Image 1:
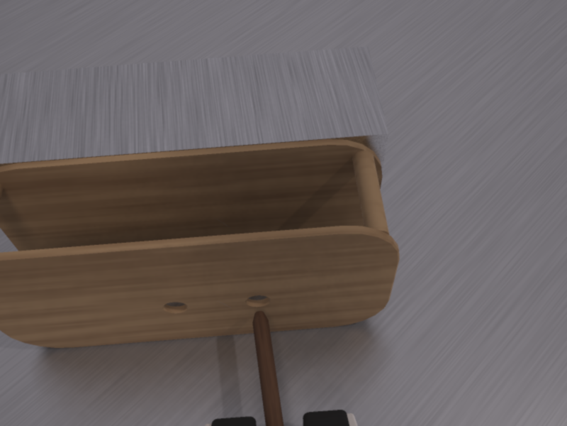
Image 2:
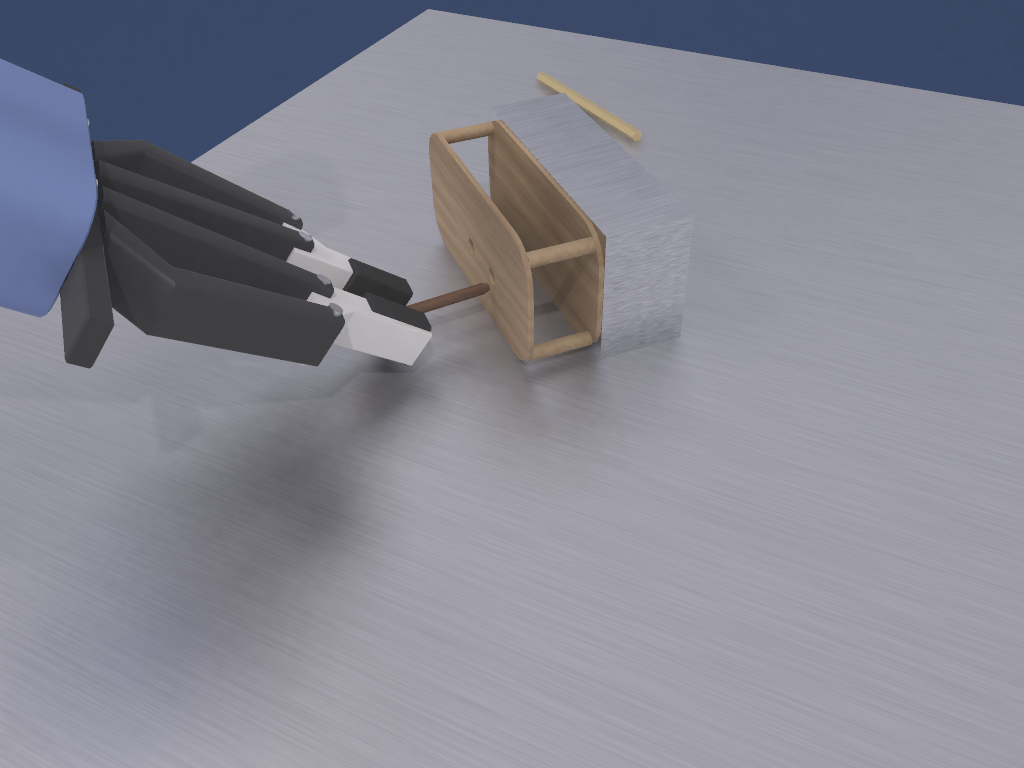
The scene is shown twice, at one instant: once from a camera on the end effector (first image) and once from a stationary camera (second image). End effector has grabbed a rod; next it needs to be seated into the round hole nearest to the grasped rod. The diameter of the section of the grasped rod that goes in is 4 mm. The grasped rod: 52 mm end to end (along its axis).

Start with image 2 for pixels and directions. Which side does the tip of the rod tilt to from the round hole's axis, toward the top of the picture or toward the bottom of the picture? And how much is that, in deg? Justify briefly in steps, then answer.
Tip at x=488, y=286
20 mm back along its center line: x=435, y=303
If it were straight, that would be at x=433, y=300
The difference has a component of 3.2 px toward the bottom of the picture
At about 2.97 px/mm, that's 3.2 / 2.97 = 1.1 mm
Its back end leans asin(1.1 / 20) = 3° that way, so its tip points toward the top of the picture
=> Up, 3°

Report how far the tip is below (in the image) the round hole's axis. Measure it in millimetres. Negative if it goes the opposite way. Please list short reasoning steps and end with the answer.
Tip at x=488, y=286, round hole at x=491, y=276
Gap along the axis ≈ 1.3 mm
Pushed straight in, it lands at x=492, y=285
Its miss has a component of 9.0 px toward the bottom of the picture
Scale that way ≈ 2.93 px/mm
Offset = 9.0 / 2.93 = 3.1 mm
=> 3.1

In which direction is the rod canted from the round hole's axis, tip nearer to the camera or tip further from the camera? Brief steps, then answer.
If it were straight, the rod would be seen about 74° from end-on
It's seen about 71° from end-on
Its back end leans 74 - 71 = 3° nearer to the camera, so its tip points further from the camera
=> Further

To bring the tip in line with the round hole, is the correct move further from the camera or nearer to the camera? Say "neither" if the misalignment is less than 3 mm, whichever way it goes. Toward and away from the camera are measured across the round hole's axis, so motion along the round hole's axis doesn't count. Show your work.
Image 2: tip at x=488, y=286, round hole at x=491, y=276
Image 1: tip at x=259, y=312, round hole at x=258, y=301
Let g be the gap along the axis, d the offset away from image 2's camera, and s the offset downward in image 2
s ≈ 3.1 mm
In image 2 it looks 1.9 mm out along the axis: 0.96 g + 0.27 d = 1.9
In image 1 it looks 0.2 mm across the axis (right is positive): -0.77 d + 0.63 s = 0.2
Solving: g = 1.3 mm, d = 2.3 mm
=> neither
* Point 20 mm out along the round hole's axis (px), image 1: x=261, y=381
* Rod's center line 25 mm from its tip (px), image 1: x=273, y=413
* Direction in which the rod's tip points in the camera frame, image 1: [-0.15, -0.82, 0.56]
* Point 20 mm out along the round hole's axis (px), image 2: x=436, y=290
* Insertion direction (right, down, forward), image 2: [0.93, -0.26, 0.27]
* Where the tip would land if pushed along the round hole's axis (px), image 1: x=259, y=308

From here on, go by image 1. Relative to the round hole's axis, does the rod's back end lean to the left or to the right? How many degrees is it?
Right, 5°
